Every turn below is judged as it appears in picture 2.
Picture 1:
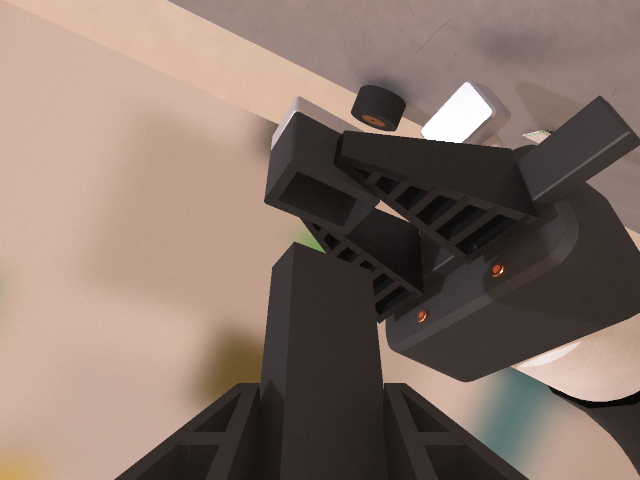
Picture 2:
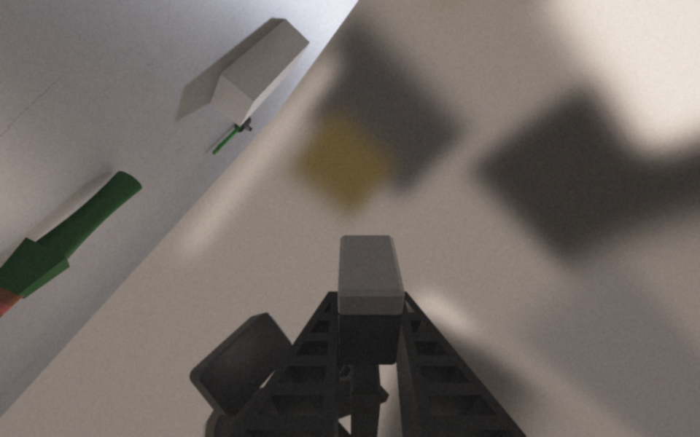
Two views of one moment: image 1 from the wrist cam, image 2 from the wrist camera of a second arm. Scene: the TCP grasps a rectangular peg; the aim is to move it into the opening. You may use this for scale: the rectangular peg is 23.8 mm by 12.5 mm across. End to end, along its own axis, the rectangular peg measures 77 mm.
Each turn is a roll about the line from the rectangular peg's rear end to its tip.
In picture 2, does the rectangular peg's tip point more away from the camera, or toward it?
Toward
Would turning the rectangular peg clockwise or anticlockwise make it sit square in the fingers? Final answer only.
Clockwise
